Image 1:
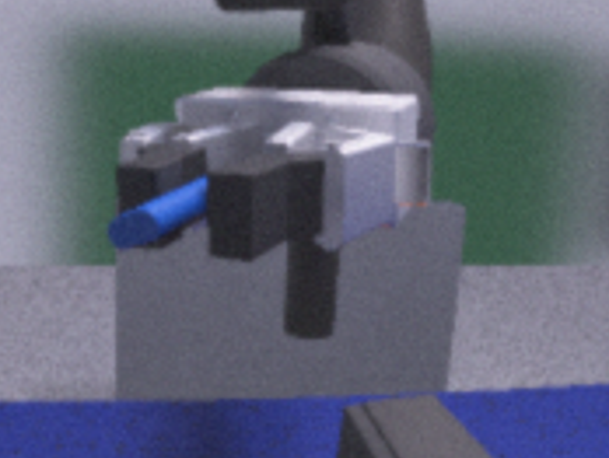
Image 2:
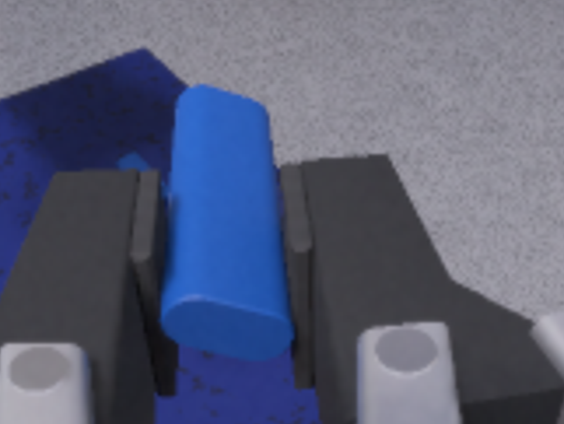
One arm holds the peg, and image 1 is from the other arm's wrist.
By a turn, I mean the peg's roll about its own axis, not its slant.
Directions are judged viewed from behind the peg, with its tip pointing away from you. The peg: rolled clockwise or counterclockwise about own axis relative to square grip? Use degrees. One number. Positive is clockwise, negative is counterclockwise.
23.8
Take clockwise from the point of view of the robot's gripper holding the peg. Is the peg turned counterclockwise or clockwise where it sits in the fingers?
Clockwise
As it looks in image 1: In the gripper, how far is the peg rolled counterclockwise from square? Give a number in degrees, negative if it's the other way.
23.8
